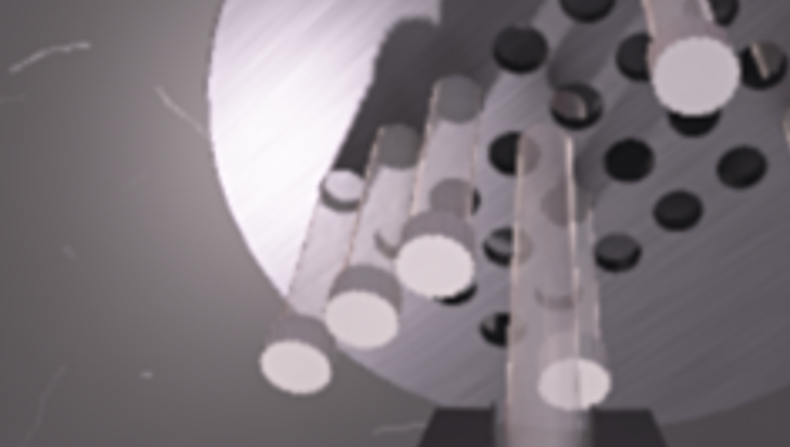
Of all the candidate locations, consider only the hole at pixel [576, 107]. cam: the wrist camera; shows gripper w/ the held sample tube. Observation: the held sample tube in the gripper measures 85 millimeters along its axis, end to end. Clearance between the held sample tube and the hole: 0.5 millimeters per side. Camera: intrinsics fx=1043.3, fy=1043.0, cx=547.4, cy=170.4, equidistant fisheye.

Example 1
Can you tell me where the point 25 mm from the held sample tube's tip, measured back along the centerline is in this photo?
(544, 230)
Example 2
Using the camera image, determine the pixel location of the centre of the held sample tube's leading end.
(545, 144)
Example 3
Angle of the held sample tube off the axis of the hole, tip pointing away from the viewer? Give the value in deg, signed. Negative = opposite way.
1
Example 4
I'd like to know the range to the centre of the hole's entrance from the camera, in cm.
18.2 cm
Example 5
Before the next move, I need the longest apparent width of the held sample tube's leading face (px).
47
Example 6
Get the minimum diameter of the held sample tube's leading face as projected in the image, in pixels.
40
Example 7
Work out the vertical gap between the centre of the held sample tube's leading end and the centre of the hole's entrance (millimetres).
11.2
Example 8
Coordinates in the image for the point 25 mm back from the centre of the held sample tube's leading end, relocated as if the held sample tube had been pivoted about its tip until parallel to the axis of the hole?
(545, 233)
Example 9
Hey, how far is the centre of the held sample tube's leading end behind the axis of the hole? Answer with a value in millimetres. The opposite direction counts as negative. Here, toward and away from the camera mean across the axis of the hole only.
0.5
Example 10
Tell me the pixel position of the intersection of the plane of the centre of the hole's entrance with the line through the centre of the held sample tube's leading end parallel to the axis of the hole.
(544, 111)
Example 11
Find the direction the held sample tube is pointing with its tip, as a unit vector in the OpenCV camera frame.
[0.00, -0.52, 0.85]
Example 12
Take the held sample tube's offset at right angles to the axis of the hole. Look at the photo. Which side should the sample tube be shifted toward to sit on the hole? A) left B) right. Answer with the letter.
B
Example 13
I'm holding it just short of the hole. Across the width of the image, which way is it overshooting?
To the left.
